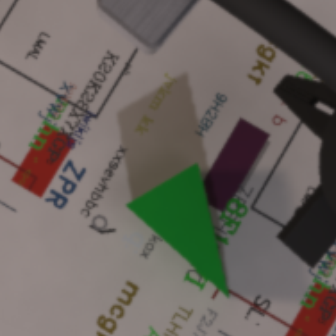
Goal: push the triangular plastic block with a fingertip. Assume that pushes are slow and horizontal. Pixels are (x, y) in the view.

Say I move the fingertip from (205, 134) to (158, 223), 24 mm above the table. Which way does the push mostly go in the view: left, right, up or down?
down

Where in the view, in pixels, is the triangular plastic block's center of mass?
(185, 223)

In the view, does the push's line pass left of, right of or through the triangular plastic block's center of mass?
Left of it

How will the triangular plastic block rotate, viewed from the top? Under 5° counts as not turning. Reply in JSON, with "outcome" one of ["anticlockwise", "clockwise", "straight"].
{"outcome": "anticlockwise"}
